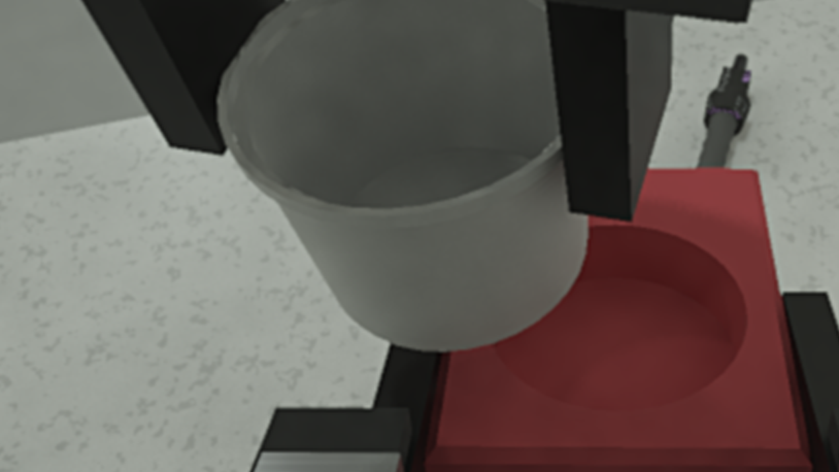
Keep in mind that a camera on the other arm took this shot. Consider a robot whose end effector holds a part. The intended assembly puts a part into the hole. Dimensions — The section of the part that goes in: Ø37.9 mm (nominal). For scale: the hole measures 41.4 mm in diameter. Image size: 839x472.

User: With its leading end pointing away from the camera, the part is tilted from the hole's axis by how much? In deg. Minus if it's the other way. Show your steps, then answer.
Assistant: Leading end at (457, 240)
30 mm back along its center line: (413, 81)
If it were straight, that would be at (430, 55)
The difference has a component of 22.3 px towards the camera
At about 4.37 px/mm, that's 22.3 / 4.37 = 5.1 mm
Its rear end leans asin(5.1 / 30) = 10° that way, so its leading end points away from the camera
Answer: +10
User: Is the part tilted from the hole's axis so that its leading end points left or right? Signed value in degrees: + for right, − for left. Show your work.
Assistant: Leading end at (457, 240)
30 mm back along its center line: (413, 81)
If it were straight, that would be at (430, 55)
The difference has a component of 15.8 px left
At about 8.37 px/mm, that's 15.8 / 8.37 = 1.9 mm
Its rear end leans asin(1.9 / 30) = 4° that way, so its leading end points right
Answer: +4
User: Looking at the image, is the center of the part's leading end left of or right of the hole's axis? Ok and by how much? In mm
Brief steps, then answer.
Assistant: Leading end at (457, 240), hole at (616, 308)
Gap along the axis ≈ 15.2 mm
Pushed straight in, it lands at (467, 314)
Its miss has a component of 149.3 px left
Scale that way ≈ 6.35 px/mm
Offset = 149.3 / 6.35 = 23.5 mm
Answer: Left, 23.5 mm
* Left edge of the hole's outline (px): (485, 316)
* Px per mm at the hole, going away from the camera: 4.5
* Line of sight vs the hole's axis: 45 degrees
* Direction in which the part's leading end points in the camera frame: [0.04, 0.57, 0.82]
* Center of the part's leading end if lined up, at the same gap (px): (618, 235)
